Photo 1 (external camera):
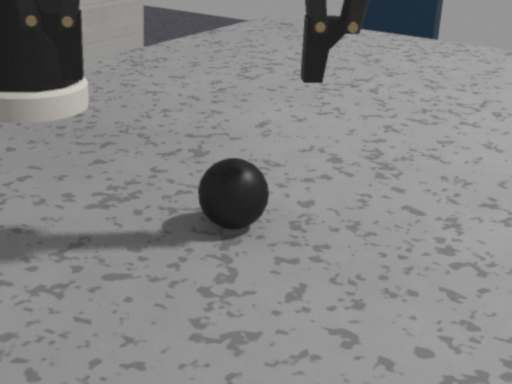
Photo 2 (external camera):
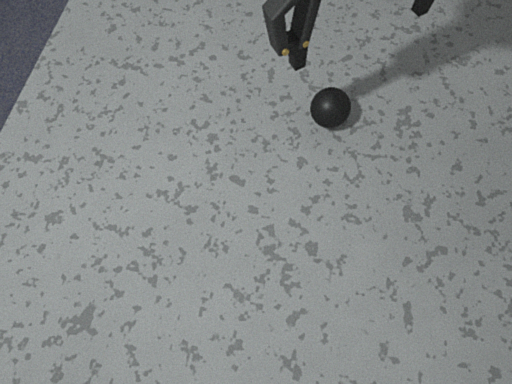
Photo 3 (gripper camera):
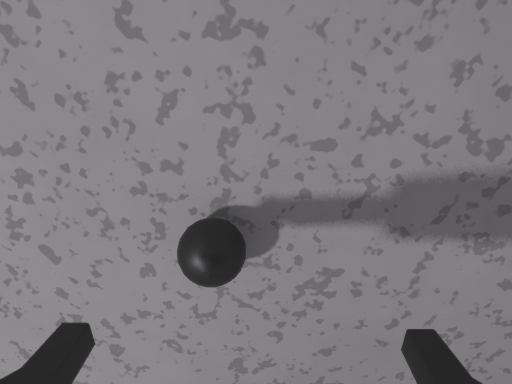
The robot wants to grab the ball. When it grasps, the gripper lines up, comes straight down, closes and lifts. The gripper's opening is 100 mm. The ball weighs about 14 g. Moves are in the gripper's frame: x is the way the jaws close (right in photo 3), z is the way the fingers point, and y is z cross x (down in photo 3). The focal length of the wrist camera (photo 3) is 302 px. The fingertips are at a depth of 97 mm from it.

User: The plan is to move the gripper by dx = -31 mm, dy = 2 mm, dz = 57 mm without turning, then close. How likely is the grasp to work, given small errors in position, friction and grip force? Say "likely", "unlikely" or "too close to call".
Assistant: too close to call

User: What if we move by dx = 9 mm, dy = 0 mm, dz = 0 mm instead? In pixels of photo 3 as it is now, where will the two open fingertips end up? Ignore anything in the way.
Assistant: [121, 334] and [433, 340]

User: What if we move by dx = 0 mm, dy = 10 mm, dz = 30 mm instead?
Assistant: [133, 291] and [368, 295]

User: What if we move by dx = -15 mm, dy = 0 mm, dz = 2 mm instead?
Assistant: [52, 327] and [355, 333]

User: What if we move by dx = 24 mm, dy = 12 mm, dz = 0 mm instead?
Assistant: [171, 361] and [470, 367]

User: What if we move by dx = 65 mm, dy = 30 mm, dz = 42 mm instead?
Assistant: [282, 308] and [489, 312]
